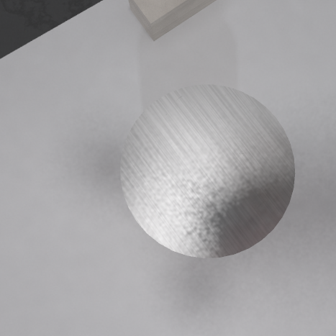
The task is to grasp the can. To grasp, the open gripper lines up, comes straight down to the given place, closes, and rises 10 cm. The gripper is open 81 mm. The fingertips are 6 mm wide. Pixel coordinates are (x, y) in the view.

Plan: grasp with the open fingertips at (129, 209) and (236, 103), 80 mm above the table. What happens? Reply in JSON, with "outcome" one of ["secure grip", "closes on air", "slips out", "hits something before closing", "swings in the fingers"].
{"outcome": "secure grip"}
